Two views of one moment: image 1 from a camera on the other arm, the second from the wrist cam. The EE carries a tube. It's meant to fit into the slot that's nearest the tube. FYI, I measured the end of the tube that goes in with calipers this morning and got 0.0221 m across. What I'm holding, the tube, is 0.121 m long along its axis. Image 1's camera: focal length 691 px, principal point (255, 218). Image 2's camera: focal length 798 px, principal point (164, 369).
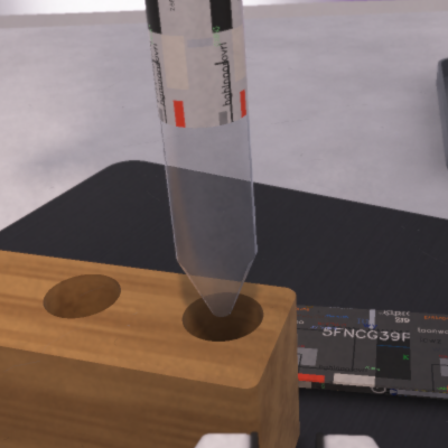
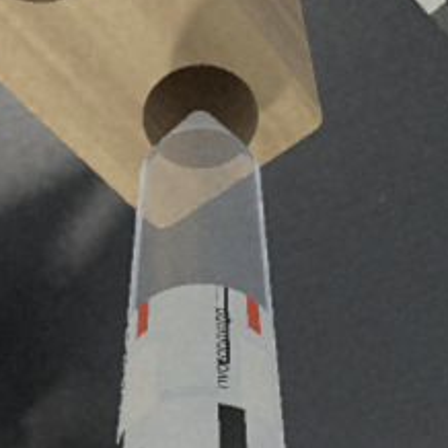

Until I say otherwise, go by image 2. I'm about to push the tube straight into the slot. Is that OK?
Yes. It's lined up and straight, so slide it straight in.
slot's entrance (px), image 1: (222, 315)
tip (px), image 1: (222, 311)
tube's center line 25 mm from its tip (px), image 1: (215, 235)
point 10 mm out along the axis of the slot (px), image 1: (220, 286)
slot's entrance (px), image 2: (200, 119)
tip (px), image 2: (199, 123)
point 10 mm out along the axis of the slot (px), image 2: (200, 147)
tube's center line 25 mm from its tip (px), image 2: (199, 198)
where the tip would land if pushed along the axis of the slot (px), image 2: (199, 119)
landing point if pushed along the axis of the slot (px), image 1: (222, 315)
